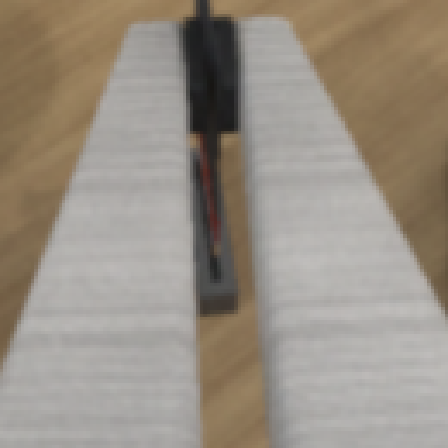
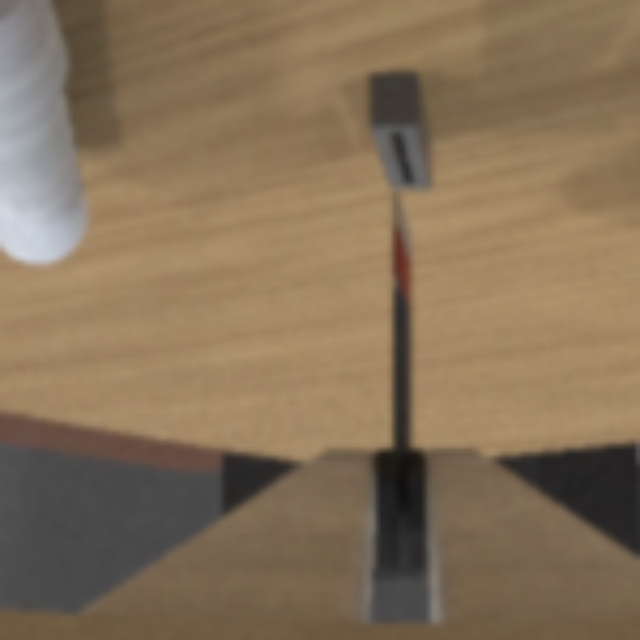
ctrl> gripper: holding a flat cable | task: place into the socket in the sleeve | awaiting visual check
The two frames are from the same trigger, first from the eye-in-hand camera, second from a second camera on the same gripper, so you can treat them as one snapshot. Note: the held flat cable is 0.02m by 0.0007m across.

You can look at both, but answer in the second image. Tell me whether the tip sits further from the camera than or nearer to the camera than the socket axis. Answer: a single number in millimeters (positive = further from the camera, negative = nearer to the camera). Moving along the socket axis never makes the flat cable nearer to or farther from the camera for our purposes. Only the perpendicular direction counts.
0.1
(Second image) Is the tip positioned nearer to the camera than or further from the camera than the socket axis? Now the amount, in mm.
0.1 mm further
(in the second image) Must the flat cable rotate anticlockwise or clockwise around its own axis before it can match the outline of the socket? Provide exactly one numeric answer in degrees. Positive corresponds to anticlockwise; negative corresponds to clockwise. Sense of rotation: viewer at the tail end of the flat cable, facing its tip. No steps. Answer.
0
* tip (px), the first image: (207, 192)
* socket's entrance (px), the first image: (207, 217)
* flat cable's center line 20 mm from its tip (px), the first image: (206, 114)
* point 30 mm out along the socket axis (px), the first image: (206, 102)
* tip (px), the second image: (402, 216)
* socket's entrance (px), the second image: (402, 160)
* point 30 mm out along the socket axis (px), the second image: (403, 397)
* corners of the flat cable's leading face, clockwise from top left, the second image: (392, 192), (398, 192), (412, 237), (407, 237)
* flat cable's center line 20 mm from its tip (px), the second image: (403, 375)
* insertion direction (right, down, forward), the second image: [0.00, -0.95, 0.32]
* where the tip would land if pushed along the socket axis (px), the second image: (402, 161)
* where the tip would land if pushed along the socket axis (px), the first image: (207, 217)
